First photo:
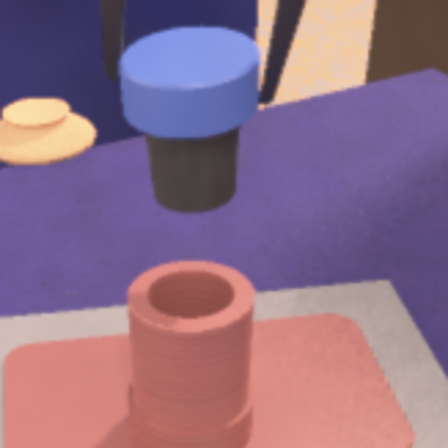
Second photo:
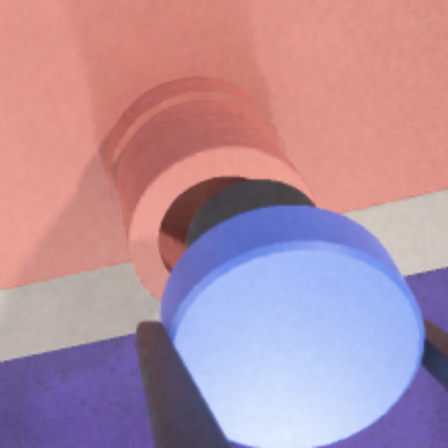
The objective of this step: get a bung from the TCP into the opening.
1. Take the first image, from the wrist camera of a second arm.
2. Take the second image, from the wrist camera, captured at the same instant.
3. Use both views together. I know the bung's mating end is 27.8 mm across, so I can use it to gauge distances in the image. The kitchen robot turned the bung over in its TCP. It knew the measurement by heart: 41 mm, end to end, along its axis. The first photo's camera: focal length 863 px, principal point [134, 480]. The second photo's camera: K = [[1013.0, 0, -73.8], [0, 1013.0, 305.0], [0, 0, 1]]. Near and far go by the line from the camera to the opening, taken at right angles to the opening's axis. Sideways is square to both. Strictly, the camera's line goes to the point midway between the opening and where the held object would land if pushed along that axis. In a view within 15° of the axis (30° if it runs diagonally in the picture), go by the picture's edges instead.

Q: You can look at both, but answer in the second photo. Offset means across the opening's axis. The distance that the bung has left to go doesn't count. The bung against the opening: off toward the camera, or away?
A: toward the camera
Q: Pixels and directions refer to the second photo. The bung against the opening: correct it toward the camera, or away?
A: away
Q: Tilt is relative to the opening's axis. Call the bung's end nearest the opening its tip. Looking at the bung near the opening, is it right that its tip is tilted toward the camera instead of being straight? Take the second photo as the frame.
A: Yes
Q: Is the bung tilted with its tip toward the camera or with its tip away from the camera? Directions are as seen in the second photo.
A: It's tilted 3° with its tip toward the camera.
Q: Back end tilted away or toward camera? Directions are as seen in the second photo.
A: away
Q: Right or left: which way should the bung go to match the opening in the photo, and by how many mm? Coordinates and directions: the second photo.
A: Left, 5 mm
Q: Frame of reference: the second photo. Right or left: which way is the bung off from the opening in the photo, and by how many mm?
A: Right, 5 mm
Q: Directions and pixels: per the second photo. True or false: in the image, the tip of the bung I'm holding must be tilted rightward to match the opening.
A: False
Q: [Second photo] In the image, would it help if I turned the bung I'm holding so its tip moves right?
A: No
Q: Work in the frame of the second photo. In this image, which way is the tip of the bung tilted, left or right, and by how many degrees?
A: Right, 3 degrees
